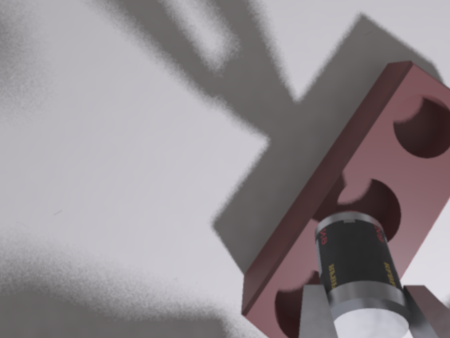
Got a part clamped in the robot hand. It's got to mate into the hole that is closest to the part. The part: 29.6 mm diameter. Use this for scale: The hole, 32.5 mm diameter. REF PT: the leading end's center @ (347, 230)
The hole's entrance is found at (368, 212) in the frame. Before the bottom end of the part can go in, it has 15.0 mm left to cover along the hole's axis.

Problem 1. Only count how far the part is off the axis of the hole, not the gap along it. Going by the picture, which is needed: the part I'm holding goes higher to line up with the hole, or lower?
higher

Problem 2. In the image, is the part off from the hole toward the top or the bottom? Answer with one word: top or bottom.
bottom

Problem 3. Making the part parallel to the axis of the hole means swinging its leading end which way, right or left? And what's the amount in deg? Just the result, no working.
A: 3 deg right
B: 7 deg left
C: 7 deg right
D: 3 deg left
D

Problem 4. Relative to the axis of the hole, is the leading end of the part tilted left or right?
right

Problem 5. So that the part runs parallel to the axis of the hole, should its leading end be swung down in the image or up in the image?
down

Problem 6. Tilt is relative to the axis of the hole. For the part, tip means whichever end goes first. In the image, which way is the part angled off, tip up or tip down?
Tip up

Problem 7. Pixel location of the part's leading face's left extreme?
(318, 228)

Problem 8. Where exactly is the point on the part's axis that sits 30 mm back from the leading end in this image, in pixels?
(367, 316)

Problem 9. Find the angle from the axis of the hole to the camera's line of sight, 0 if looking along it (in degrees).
29 deg

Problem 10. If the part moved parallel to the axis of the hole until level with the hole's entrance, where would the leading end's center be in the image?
(338, 214)

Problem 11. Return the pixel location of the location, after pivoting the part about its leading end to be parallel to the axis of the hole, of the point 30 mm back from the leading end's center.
(373, 275)
